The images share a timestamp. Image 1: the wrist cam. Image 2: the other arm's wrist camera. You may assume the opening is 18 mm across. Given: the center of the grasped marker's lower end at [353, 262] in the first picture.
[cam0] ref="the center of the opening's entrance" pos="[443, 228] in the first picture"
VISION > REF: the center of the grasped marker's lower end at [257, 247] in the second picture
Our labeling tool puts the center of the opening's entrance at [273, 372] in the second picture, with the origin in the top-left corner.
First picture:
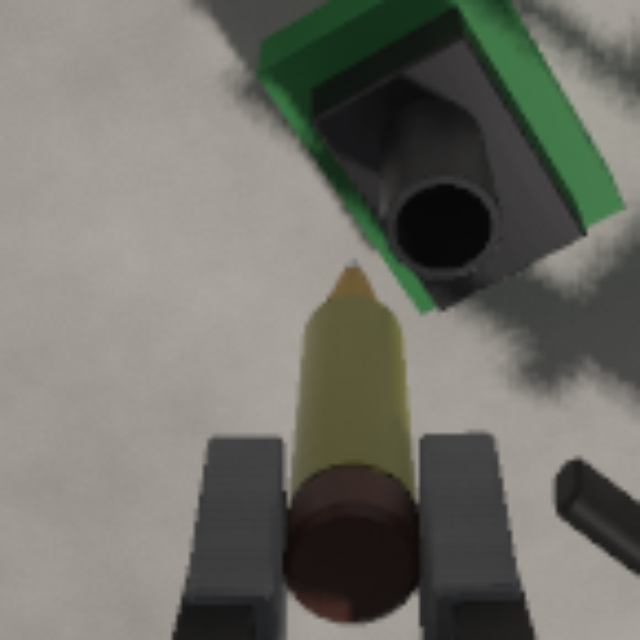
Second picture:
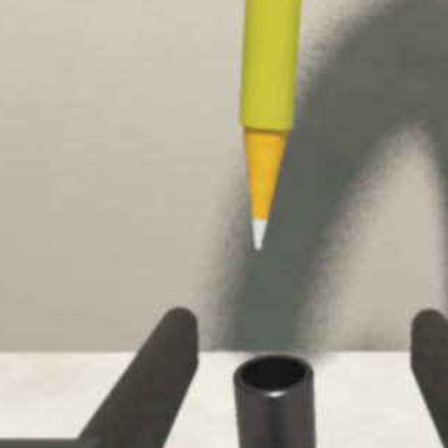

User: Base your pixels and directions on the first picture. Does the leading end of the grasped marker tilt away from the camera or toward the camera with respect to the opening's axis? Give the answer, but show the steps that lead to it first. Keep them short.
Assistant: If it were straight, the grasped marker would be seen about 28° from end-on
It's seen about 20° from end-on
Its rear end leans 28 - 20 = 8° toward the camera, so its leading end points away from the camera
Answer: Away
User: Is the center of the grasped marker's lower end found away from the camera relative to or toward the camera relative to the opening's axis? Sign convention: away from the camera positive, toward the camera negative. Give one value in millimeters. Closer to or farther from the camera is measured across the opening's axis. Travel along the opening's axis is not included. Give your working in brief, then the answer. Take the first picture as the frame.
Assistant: The first picture: leading end at [353, 262], opening at [443, 228]
The second picture: leading end at [257, 247], opening at [273, 372]
Let g be the gap along the axis, d the offset away from the first picture's camera, and s the offset to the right in the first picture
s ≈ -16.1 mm
In the first picture it looks 3.5 mm out along the axis: 0.45 g + 0.89 d + 0.06 s = 3.5
In the second picture it looks 34.6 mm out along the axis: 0.87 g - 0.3 d - 0.39 s = 34.6
Solving: g = 29.2 mm, d = -9.7 mm
Answer: -9.7
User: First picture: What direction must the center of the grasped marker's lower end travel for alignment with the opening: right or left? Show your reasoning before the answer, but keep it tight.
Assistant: Leading end at [353, 262], opening at [443, 228]
Gap along the axis ≈ 29.1 mm
Pushed straight in, it lands at [352, 187]
Its miss has a component of 87.7 px left
Scale that way ≈ 5.44 px/mm
Offset = 87.7 / 5.44 = 16.1 mm
Answer: Right
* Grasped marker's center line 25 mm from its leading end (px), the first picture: [352, 319]
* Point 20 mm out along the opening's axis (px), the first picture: [451, 279]
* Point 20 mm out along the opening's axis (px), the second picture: [269, 305]
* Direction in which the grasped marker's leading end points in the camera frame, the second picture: [-0.09, 0.94, 0.34]
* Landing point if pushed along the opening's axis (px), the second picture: [263, 341]
